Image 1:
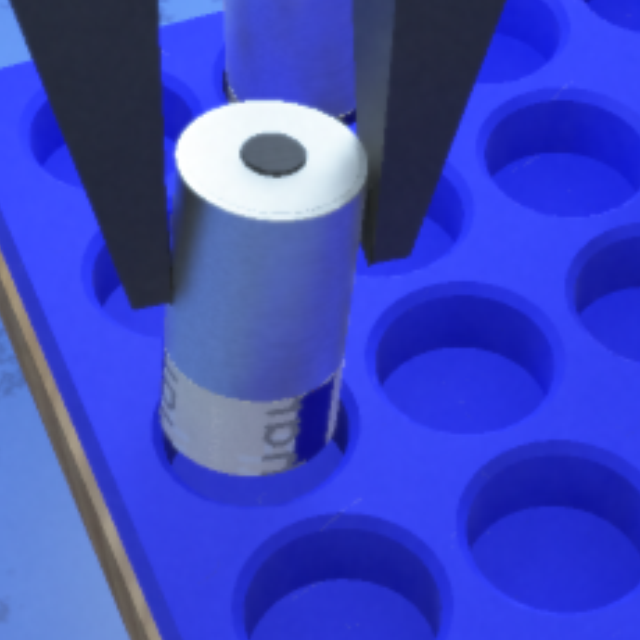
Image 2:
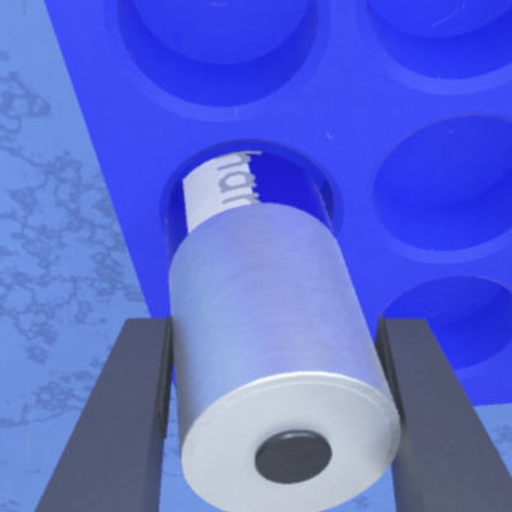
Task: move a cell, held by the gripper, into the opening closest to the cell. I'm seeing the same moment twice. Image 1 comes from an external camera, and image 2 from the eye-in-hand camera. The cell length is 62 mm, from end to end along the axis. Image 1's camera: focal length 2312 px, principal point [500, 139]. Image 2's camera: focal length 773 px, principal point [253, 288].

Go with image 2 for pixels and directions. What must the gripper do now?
Swing the cell's tail end 7 deg left and 6 deg to the far side, pivoting on its tip. Move the cell 1 mm right and 1 mm to the far side. Then slide it straight in.

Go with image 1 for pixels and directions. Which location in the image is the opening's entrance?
[256, 424]

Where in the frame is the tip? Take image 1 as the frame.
[247, 413]

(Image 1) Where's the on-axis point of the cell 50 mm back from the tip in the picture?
[268, 207]

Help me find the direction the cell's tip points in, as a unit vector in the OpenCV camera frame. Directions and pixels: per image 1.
[-0.14, 0.79, 0.60]

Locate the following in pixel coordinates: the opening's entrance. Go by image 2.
[251, 216]

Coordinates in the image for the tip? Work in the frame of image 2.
[245, 220]

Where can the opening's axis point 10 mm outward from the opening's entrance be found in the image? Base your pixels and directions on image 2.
[251, 248]

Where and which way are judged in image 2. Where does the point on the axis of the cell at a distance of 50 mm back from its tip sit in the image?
[281, 398]

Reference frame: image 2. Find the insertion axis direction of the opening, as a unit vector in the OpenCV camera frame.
[0.00, -0.71, 0.71]

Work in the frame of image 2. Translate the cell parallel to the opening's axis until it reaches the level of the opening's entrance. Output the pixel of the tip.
[245, 213]

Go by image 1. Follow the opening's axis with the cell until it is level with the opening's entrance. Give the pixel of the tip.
[248, 421]

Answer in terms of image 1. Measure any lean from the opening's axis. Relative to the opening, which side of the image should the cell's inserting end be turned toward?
Right
